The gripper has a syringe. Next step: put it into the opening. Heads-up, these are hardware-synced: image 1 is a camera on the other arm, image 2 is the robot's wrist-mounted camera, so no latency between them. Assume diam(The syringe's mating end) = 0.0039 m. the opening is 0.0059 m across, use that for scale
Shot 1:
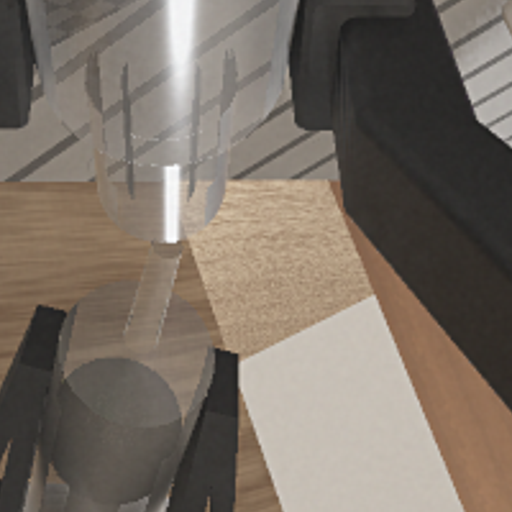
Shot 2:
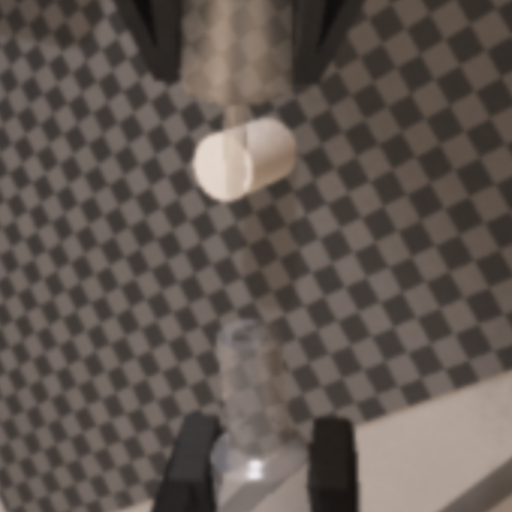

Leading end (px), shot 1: [167, 245]
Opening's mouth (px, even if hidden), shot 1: [161, 180]
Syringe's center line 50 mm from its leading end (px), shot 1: [105, 459]
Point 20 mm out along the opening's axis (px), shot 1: [161, 262]
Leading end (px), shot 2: [234, 193]
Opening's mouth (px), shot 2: [248, 333]
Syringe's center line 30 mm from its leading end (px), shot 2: [237, 30]
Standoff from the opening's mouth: 24.3 mm
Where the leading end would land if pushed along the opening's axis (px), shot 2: [248, 324]
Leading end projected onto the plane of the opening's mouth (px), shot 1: [168, 144]

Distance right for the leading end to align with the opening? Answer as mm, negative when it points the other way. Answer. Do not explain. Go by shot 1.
-0.6

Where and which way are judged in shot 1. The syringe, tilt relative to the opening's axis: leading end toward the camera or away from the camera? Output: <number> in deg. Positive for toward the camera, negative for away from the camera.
-12

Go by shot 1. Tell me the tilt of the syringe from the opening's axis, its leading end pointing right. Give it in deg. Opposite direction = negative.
+9

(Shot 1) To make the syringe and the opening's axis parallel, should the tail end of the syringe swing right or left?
Right

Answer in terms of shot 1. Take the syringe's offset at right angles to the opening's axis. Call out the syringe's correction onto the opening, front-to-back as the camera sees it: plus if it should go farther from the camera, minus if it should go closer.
-3.3 mm

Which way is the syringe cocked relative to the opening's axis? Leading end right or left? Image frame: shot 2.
Left
